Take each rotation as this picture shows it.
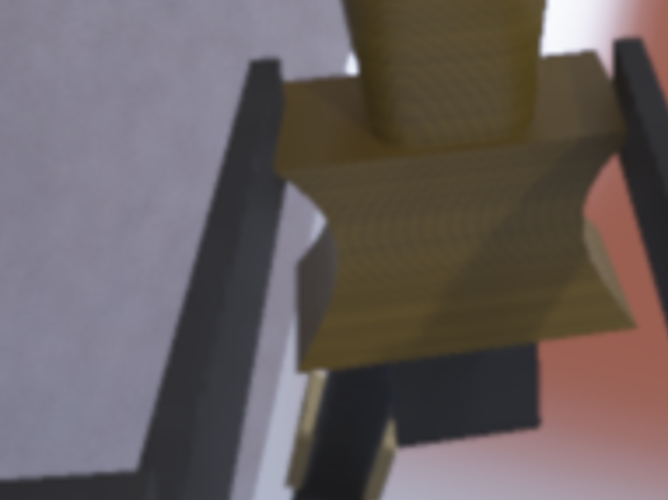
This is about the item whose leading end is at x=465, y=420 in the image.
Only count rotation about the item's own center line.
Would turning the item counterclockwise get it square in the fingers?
No
